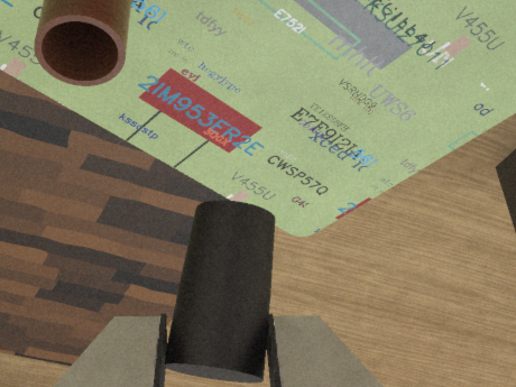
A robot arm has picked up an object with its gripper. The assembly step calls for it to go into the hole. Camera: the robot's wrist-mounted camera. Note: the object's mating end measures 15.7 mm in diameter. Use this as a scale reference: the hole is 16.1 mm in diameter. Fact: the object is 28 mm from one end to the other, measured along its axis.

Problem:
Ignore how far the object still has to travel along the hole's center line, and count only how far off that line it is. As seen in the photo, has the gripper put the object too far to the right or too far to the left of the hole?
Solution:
It has put it too far to the right.
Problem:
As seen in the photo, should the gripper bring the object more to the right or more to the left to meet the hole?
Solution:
It should bring it more to the left.
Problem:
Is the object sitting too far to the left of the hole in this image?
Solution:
No
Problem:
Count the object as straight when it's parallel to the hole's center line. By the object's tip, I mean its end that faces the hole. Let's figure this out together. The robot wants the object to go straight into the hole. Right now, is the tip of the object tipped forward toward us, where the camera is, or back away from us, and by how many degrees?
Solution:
Forward toward us, 20 degrees.
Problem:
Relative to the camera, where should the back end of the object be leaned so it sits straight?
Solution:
Toward the camera
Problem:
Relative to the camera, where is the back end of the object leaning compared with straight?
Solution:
Away from the camera
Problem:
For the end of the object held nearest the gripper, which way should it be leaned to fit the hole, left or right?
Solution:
right
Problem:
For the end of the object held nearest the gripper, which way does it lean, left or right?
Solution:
left
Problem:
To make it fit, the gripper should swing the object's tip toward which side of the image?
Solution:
Left
